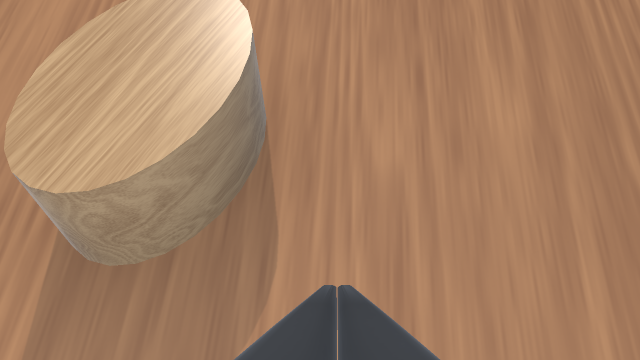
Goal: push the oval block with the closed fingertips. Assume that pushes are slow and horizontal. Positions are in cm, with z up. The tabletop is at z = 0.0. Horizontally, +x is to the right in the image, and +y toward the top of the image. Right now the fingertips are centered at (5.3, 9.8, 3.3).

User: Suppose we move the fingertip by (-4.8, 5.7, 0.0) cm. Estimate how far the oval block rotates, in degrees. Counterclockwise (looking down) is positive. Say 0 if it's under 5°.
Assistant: 0
